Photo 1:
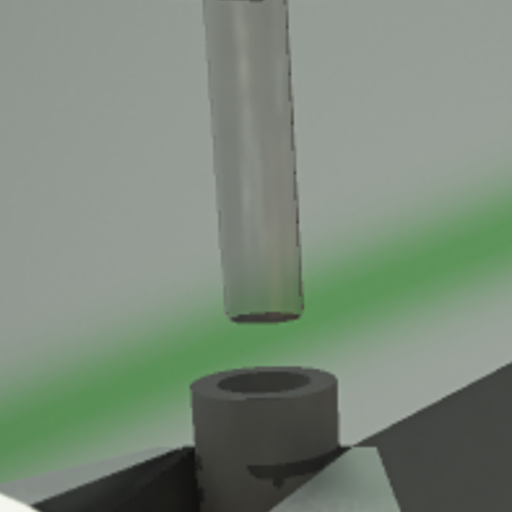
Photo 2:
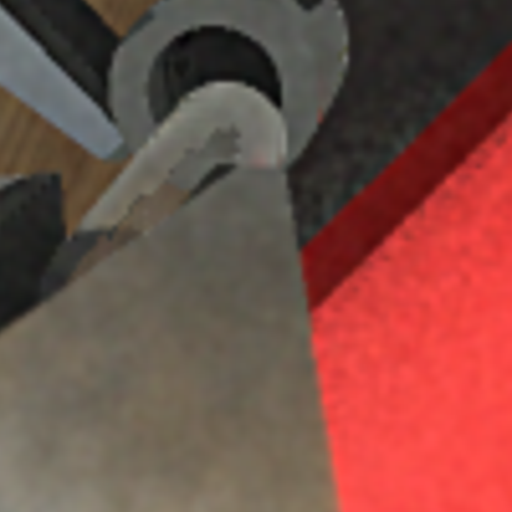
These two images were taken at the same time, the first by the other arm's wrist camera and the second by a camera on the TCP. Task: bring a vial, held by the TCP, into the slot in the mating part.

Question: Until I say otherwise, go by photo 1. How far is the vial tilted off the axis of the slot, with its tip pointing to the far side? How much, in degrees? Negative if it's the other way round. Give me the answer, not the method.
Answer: -1

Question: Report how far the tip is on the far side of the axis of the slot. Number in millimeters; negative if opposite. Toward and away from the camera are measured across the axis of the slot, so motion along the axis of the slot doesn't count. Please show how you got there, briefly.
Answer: Photo 1: tip at (264, 318), slot at (264, 382)
Photo 2: tip at (228, 138), slot at (214, 92)
Let g be the gap along the axis, d the offset away from photo 1's camera, and s the offset to the right in photo 1
s ≈ 0.6 mm
In photo 1 it looks 10.0 mm out along the axis: 0.97 g + 0.23 d = 10.0
In photo 2 it looks 4.1 mm across the axis (right is positive): 1.0 d + 0.06 s = 4.1
Solving: g = 9.3 mm, d = 4.1 mm
=> 4.1
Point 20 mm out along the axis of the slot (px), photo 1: (257, 253)
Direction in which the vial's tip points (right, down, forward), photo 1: [0.01, 0.97, 0.23]
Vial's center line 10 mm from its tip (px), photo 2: (213, 160)
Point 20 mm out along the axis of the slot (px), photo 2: (180, 131)
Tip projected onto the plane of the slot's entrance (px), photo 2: (242, 120)
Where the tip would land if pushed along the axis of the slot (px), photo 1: (268, 376)

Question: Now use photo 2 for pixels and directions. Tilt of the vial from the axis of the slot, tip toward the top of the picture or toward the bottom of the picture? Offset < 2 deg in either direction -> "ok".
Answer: ok

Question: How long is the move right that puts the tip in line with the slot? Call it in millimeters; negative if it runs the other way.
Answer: -2.9

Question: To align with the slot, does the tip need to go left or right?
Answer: Left
